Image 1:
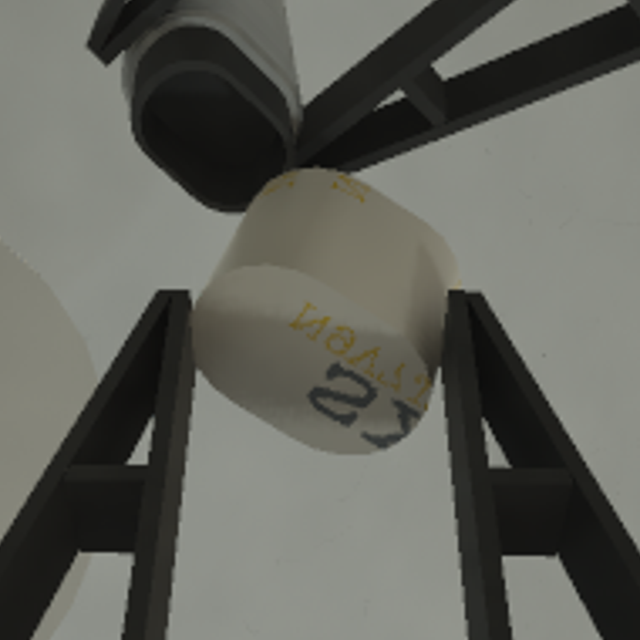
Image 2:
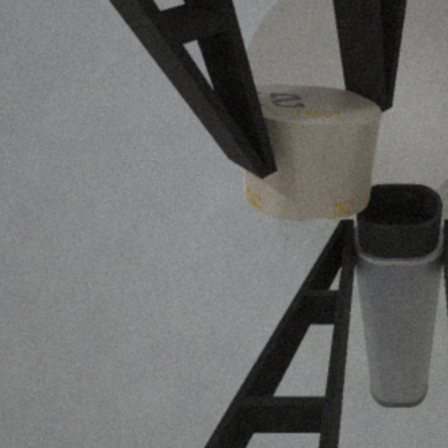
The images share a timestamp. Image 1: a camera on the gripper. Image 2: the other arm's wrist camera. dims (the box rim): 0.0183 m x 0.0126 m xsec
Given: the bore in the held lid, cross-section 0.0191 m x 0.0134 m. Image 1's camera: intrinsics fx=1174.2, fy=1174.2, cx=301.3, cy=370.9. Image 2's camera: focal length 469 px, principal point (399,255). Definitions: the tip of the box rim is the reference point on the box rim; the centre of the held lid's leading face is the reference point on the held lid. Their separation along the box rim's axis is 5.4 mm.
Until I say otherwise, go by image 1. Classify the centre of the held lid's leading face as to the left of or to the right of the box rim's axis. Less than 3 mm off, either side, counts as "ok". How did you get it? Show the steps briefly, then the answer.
Leading end at (350,260), box rim at (214,140)
Gap along the axis ≈ 5.4 mm
Pushed straight on, it lands at (345,235)
Its miss has a component of 118.6 px to the right
Scale that way ≈ 9.37 px/mm
Offset = 118.6 / 9.37 = 12.7 mm
Answer: right

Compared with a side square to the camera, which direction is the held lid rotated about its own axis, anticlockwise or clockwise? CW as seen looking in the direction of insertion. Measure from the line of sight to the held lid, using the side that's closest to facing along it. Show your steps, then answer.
Across its leading end, its midline runs from (253,199) to (443,320)
Square to the camera, that would run from (245,217) to (454,303)
So it's rolled about 12° clockwise
Answer: clockwise

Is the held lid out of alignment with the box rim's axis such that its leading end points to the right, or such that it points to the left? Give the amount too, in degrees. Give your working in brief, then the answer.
Leading end at (350,260)
10 mm back along its center line: (327,314)
If it were straight, that would be at (360,311)
The difference has a component of 32.5 px to the left
At about 10.05 px/mm, that's 32.5 / 10.05 = 3.2 mm
Its rear end leans asin(3.2 / 10) = 19° that way, so its leading end points to the right
Answer: right, 19 deg

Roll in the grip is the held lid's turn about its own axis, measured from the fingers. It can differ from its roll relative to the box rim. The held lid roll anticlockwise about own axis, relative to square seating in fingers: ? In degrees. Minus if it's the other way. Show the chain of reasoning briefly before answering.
Across its leading end, its midline runs from (253,199) to (443,320)
Square in the fingers, that would run from (241,245) to (462,276)
So it's rolled about 30° clockwise
Answer: -30

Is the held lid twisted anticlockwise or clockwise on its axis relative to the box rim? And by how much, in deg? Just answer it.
anticlockwise, 18 deg

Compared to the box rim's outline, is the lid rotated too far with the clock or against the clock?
against

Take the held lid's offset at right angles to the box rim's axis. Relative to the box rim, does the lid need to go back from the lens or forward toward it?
Forward toward the lens, 13.0 mm.

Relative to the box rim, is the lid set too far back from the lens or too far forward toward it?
Too far back from the lens, 13.0 mm.
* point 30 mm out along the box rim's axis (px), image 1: (216,292)
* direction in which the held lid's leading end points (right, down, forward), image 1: [0.25, -0.61, 0.75]
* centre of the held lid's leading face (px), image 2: (308,194)
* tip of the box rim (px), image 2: (399,205)
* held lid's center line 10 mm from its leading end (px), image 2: (311,147)
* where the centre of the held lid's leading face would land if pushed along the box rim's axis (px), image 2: (312,213)
